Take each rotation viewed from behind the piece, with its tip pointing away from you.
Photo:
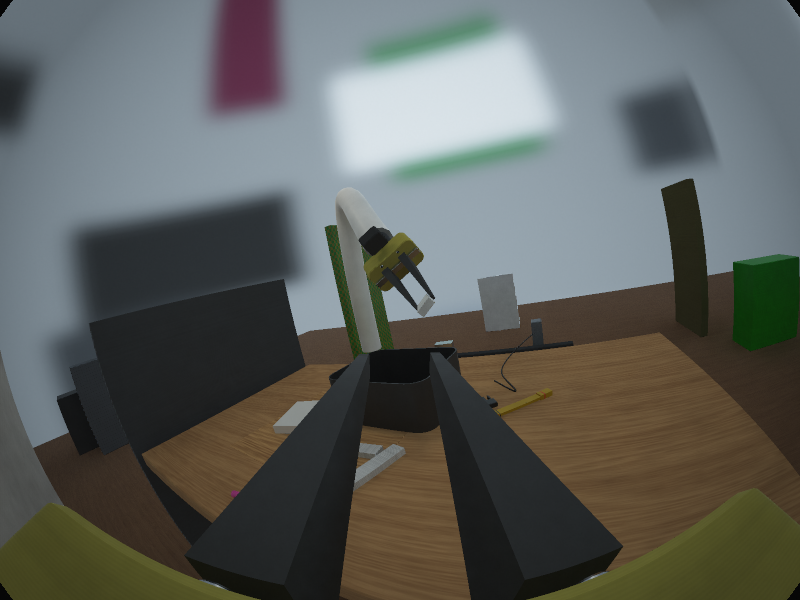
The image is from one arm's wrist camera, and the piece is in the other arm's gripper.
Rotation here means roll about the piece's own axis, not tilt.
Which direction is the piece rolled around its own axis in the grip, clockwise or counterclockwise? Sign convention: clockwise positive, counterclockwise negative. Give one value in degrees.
12
